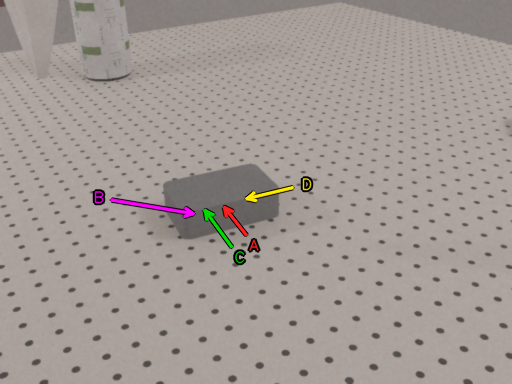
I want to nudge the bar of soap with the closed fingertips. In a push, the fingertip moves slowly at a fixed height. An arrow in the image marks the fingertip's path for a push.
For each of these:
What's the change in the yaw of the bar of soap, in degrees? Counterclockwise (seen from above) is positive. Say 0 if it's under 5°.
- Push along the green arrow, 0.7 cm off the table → -26
